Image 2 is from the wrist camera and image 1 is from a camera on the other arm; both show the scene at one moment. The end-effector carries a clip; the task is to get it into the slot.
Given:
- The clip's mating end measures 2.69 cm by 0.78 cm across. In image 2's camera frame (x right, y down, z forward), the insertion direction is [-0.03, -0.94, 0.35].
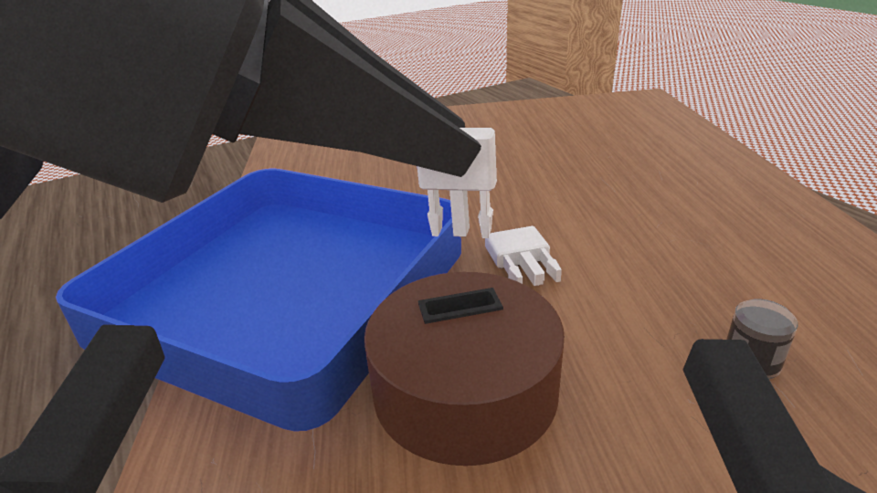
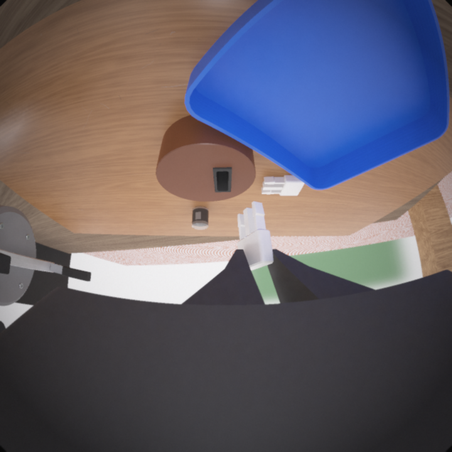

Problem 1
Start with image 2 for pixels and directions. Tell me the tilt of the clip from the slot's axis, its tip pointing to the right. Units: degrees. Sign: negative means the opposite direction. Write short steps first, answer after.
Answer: Tip at (249,209)
30 mm back along its center line: (253,246)
If it were straight, that would be at (251,247)
The difference has a component of 1.5 px to the right
At about 1.39 px/mm, that's 1.5 / 1.39 = 1.1 mm
Its rear end leans asin(1.1 / 30) = 2° that way, so its tip points to the left
Final answer: -2

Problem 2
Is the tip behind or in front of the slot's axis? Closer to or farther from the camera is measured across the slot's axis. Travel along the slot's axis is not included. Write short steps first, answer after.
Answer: Image 2: tip at (249,209), slot at (222,181)
Image 1: tip at (461,232), slot at (460,302)
Let g be the gap along the axis, d the offset away from image 2's camera, and s the offset to the right in image 2
s ≈ 19.4 mm
In image 2 it looks 21.4 mm out along the axis: 0.83 g + 0.55 d - 0.04 s = 21.4
In image 1 it looks 1.7 mm across the axis (right is positive): 0.95 d - 0.3 s = 1.7
Solving: g = 21.5 mm, d = 7.9 mm
Final answer: Behind

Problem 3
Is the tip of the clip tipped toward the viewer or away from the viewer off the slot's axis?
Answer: Away

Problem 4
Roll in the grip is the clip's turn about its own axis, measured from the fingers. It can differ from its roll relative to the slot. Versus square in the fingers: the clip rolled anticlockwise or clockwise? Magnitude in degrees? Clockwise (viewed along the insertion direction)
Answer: 26° clockwise

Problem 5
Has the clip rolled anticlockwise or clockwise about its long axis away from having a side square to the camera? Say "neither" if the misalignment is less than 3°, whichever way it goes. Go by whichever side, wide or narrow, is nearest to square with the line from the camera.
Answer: Clockwise

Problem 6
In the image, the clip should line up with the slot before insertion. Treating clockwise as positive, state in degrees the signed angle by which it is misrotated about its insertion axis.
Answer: +26°

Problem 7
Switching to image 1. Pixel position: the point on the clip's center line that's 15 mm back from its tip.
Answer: (459,201)

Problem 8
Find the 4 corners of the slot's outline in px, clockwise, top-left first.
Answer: (424,302), (489,290), (496,303), (428,315)

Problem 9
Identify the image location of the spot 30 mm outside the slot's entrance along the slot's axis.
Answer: (457,241)

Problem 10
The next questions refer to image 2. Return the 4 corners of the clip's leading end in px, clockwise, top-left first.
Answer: (237,215), (253,201), (262,203), (245,216)

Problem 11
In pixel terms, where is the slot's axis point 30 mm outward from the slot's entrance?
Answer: (223,216)

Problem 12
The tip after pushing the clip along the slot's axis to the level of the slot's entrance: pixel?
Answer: (247,185)

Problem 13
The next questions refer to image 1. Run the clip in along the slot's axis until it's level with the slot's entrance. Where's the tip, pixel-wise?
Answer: (462,273)
